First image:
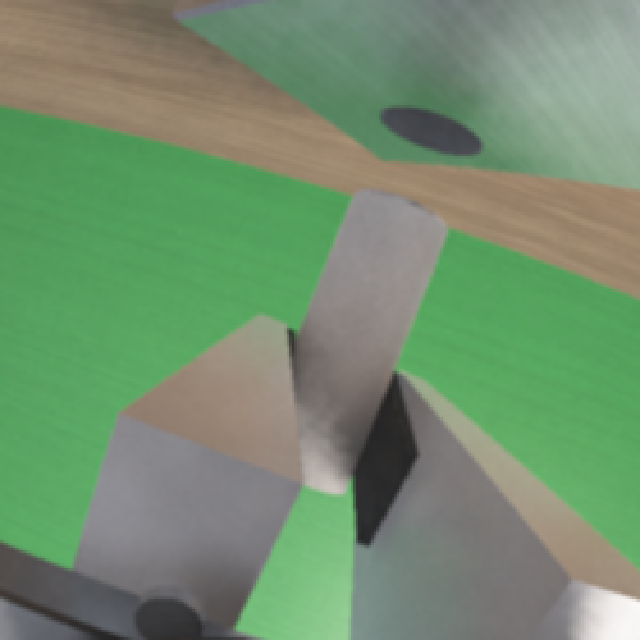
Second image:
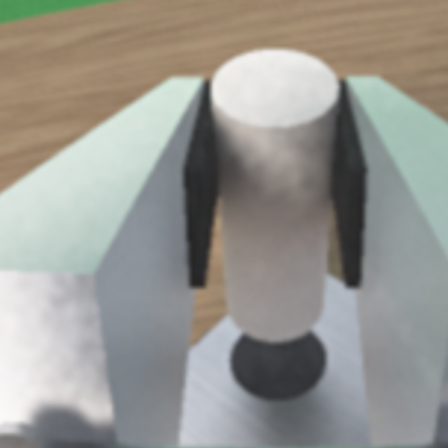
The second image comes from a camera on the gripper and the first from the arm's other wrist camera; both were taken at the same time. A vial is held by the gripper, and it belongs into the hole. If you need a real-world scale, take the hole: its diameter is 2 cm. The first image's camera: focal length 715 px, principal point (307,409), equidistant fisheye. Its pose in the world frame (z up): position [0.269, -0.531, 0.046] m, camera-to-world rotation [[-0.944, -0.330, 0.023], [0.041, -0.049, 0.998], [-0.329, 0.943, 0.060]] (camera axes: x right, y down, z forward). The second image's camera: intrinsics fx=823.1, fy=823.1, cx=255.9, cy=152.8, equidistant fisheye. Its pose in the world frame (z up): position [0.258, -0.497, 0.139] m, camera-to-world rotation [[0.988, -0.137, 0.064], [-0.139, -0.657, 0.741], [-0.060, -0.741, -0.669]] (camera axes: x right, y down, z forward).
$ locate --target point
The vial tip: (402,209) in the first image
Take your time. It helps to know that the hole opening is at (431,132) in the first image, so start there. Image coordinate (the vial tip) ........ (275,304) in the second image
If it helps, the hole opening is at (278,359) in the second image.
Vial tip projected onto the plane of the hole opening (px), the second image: (278,350)
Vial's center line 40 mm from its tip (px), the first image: (321,412)
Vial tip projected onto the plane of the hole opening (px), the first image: (427,135)
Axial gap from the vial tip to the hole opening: 15.5 mm
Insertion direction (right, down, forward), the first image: [0.33, -0.94, -0.06]
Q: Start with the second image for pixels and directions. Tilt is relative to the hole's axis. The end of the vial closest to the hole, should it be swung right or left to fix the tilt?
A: It should be swung right.
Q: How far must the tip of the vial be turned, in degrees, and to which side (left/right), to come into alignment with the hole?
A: 2.4 degrees, right
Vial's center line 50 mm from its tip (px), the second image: (274,96)
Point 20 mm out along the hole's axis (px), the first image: (397,230)
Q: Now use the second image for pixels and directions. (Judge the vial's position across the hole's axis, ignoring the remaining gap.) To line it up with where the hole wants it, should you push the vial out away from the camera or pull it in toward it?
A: Pull in
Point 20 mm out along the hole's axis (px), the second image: (273,299)
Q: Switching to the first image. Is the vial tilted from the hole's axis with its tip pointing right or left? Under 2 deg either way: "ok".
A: Right
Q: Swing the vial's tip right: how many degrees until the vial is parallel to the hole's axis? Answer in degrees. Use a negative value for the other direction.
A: -2.4
